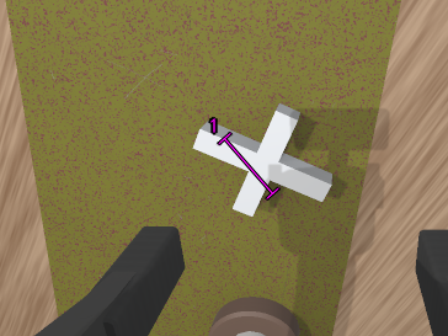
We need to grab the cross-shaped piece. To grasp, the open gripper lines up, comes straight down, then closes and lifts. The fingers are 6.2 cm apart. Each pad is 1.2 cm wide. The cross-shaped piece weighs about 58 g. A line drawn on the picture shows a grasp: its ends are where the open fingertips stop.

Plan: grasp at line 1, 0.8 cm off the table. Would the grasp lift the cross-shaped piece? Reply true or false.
false
